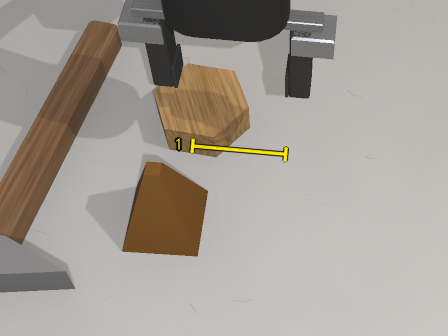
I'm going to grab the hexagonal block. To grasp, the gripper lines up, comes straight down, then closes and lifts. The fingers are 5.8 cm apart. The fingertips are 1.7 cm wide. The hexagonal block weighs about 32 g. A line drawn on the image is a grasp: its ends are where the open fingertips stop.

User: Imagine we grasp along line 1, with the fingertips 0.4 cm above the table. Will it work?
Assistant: No
